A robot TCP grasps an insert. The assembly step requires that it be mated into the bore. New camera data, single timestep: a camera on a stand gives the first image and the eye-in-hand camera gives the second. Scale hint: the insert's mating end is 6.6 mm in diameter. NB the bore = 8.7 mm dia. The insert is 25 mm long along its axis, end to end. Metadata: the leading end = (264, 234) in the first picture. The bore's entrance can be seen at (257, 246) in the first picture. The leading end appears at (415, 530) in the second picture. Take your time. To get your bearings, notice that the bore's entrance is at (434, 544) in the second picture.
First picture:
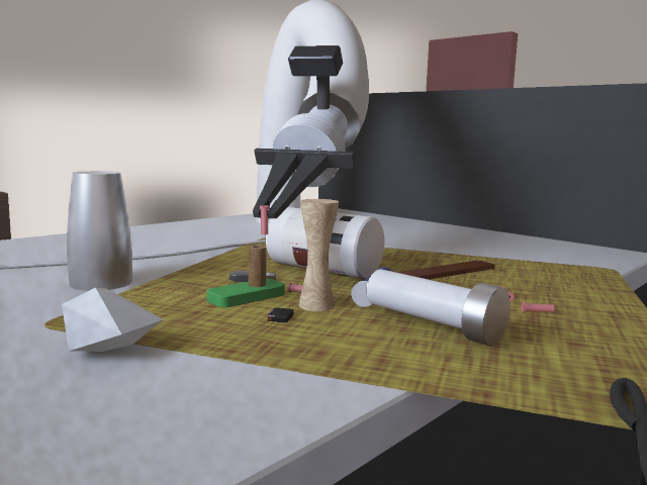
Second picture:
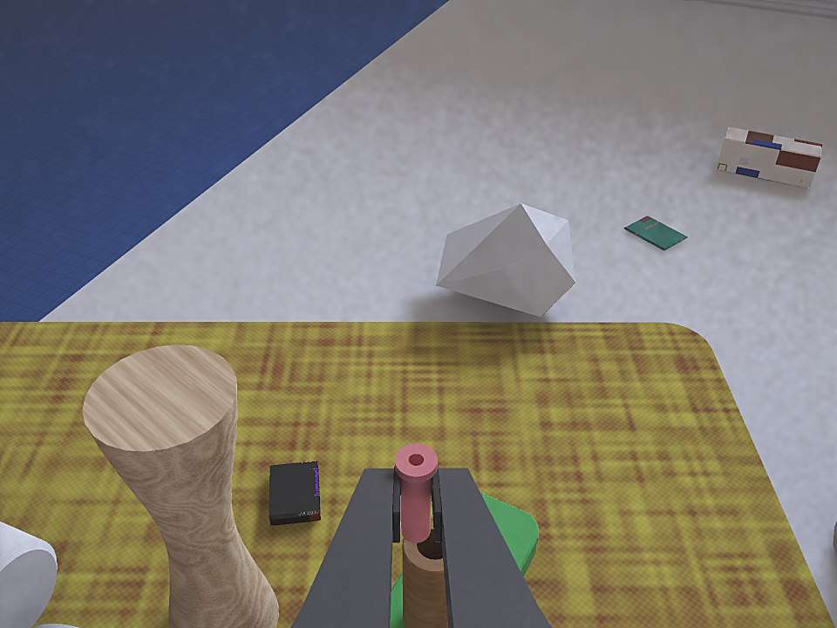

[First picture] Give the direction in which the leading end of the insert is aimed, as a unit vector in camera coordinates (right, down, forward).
[-0.03, 0.98, 0.18]
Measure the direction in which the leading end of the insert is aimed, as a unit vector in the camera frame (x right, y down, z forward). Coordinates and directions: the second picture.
[-0.01, 0.78, 0.63]
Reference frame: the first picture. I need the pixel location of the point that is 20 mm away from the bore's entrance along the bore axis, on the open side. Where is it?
(257, 224)
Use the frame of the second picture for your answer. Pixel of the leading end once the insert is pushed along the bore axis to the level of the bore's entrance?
(415, 558)
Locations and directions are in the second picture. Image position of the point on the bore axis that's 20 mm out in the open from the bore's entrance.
(436, 491)
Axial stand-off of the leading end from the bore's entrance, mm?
11.1 mm
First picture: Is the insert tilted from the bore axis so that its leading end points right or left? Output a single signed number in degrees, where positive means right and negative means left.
0
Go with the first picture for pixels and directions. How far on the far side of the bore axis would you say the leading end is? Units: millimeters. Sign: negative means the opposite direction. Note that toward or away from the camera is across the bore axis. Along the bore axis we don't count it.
1.8
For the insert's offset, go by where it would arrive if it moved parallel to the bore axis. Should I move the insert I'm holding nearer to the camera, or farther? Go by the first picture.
I should move it nearer.
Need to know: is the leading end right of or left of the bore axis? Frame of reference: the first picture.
Right
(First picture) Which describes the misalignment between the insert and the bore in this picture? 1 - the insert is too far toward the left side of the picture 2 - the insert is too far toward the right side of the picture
2
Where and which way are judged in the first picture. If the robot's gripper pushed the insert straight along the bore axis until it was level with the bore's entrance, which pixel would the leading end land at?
(264, 246)
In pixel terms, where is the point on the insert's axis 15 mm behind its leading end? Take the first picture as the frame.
(264, 217)
